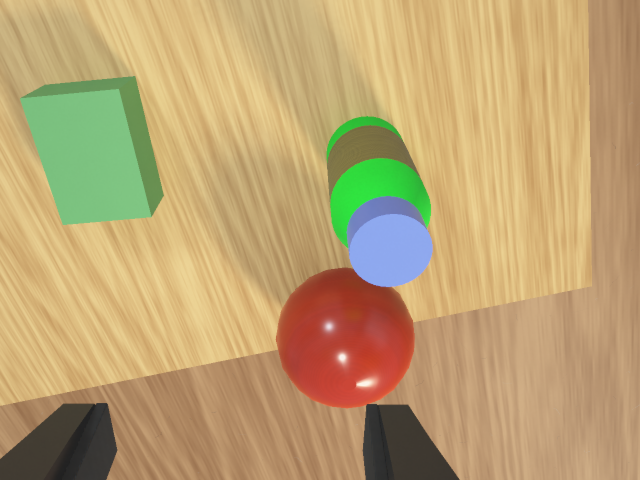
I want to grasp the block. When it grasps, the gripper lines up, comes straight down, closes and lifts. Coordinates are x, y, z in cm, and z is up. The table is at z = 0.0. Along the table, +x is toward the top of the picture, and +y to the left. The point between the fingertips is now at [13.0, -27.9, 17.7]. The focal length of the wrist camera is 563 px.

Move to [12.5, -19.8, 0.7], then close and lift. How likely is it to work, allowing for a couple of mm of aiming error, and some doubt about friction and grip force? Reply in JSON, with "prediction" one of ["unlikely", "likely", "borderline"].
{"prediction": "likely"}

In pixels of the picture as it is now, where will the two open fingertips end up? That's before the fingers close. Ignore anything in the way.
[53, 160] and [162, 162]
